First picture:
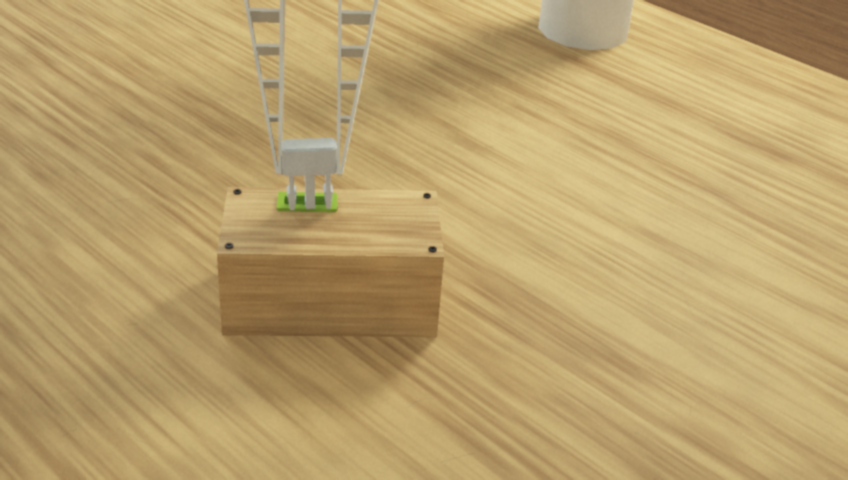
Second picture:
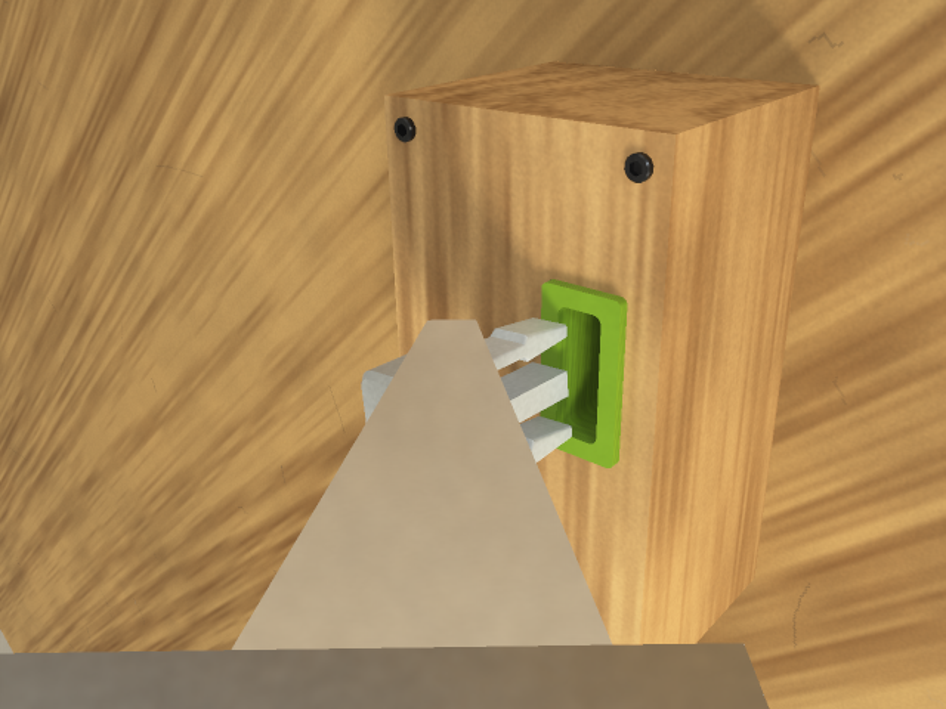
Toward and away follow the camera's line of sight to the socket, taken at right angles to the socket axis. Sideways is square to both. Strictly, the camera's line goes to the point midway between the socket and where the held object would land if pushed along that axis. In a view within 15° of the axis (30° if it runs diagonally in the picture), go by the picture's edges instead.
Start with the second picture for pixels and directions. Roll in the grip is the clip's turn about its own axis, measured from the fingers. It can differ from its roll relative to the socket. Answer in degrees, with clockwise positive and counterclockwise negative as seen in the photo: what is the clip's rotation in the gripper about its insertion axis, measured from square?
-5°
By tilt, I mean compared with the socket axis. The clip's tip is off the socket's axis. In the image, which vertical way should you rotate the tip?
Up
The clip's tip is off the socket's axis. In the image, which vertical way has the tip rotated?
Down
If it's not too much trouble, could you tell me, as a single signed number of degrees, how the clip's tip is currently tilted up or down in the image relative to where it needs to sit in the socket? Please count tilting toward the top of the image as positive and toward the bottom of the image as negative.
-2°
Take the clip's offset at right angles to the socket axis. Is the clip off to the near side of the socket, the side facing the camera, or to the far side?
far
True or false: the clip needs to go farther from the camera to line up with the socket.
False
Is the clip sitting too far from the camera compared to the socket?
Yes
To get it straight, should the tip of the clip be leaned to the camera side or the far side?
Lean it 2° to the far side.
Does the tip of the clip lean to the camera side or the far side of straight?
It leans to the camera side, by 2°.
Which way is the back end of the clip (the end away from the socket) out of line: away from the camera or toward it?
Away from the camera
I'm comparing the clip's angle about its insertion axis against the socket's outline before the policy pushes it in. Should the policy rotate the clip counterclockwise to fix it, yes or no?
No.
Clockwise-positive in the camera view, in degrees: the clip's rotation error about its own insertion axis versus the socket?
-5°
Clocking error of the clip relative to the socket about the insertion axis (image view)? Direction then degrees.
CCW 5 deg
